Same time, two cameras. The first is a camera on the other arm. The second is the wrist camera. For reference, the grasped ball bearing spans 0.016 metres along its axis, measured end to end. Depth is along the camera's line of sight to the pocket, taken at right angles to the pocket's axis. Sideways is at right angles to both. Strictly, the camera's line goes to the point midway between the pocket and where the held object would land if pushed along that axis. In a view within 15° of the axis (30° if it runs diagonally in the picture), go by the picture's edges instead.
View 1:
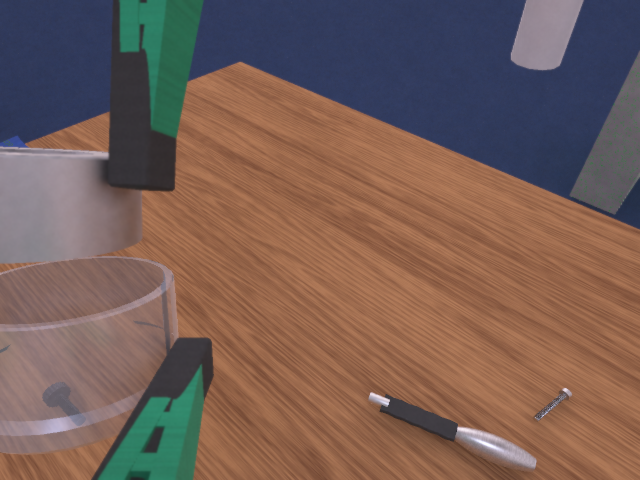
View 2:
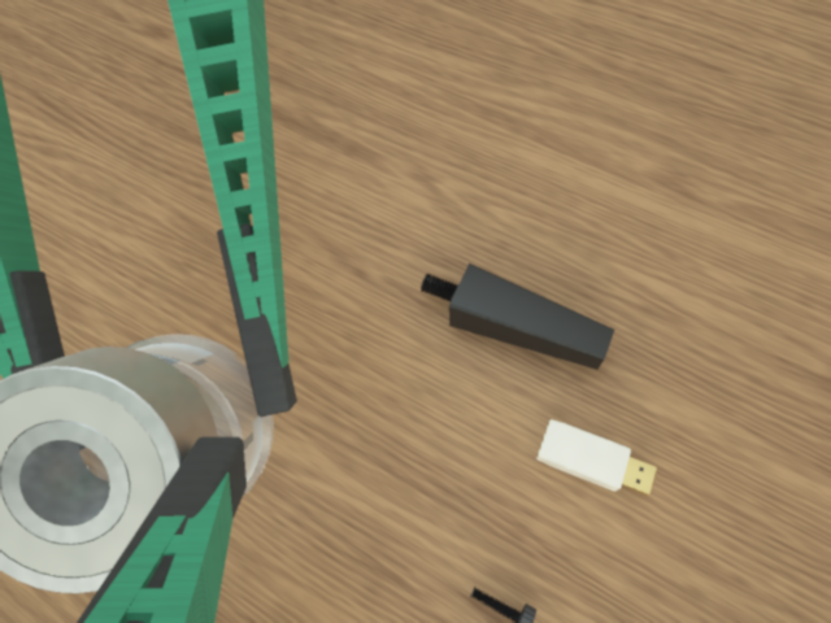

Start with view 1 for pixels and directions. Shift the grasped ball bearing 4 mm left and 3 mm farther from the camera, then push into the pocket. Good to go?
Not yet. That move goes the wrong way. Tilt the grasped ball bearing's rear end 4° left, pivoting on its leading end. Shift the grasped ball bearing 4 mm right and 3 mm farther from the camera. Then slide it straight in.
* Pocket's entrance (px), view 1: (69, 284)
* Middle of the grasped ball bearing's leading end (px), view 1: (38, 238)
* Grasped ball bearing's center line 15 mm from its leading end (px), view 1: (33, 157)
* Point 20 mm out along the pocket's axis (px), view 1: (55, 186)
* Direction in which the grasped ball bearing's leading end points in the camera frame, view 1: [-0.06, 0.98, 0.20]
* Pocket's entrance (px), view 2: (139, 455)
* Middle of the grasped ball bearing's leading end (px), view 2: (117, 446)
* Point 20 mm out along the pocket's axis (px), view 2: (87, 491)
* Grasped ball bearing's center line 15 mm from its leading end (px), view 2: (69, 480)
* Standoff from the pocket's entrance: 11 mm
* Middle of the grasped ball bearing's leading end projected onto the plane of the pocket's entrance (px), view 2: (143, 430)
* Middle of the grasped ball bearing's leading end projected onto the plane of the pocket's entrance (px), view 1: (47, 293)
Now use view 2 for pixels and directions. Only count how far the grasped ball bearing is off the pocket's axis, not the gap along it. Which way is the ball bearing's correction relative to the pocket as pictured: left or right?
Left
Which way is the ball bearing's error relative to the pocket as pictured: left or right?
Right
